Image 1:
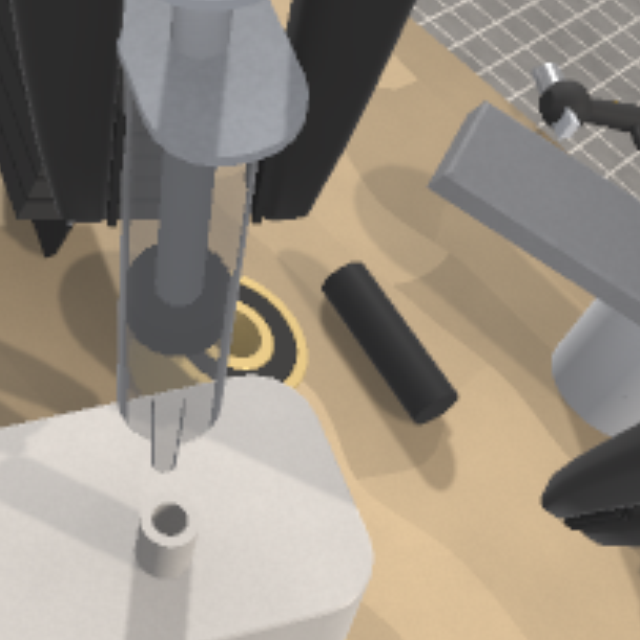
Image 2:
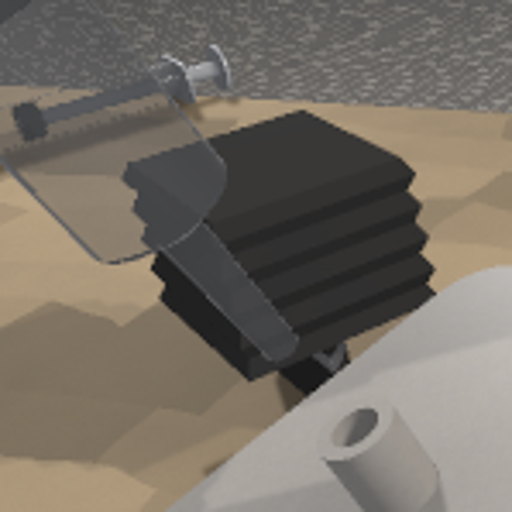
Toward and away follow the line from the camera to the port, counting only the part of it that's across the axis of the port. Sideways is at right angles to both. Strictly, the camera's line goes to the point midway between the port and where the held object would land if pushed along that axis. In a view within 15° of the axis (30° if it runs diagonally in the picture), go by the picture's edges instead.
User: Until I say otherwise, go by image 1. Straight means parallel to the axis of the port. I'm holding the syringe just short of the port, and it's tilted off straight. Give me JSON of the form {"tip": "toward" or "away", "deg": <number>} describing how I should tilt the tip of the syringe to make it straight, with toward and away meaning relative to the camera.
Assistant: {"tip": "toward", "deg": 6}
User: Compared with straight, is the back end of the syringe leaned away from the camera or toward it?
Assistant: Toward the camera
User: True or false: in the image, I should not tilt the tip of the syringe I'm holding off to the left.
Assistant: False
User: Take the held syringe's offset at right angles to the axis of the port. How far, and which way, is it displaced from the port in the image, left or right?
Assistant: 2.2 mm left
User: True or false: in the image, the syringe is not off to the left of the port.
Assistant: False
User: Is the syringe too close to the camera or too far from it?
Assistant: Too far
